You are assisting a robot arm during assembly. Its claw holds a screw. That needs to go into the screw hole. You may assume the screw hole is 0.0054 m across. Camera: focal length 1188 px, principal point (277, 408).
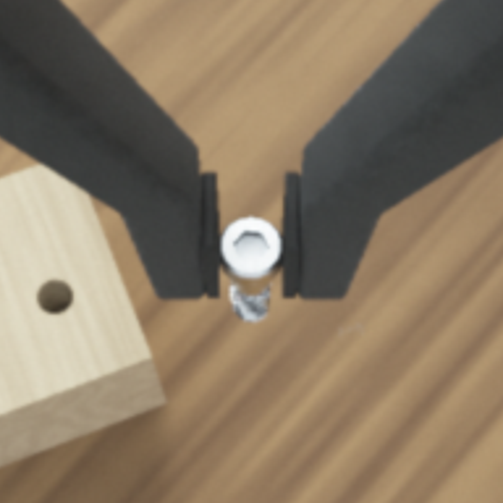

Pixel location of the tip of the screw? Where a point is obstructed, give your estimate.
(251, 305)
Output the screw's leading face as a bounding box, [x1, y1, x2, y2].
[233, 288, 269, 322]
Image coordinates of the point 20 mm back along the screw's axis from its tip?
(251, 245)
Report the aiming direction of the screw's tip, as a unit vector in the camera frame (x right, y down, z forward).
[-0.02, 0.27, 0.96]
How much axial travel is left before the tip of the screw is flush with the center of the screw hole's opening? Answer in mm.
14 mm
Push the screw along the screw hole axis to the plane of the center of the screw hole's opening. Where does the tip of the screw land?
(251, 333)
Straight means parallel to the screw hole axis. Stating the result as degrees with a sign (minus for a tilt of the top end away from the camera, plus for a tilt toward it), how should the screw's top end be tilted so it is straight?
+4°
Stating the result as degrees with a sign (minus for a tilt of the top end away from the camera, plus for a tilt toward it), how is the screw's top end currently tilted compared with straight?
-4°
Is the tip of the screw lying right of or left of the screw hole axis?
right
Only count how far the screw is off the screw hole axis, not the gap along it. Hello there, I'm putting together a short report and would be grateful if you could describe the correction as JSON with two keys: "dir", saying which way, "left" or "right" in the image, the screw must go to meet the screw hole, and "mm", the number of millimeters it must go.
{"dir": "left", "mm": 26}
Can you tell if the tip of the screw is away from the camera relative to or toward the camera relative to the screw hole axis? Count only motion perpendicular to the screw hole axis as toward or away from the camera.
toward
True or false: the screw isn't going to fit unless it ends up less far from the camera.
False
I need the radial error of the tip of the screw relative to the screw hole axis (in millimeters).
29 mm
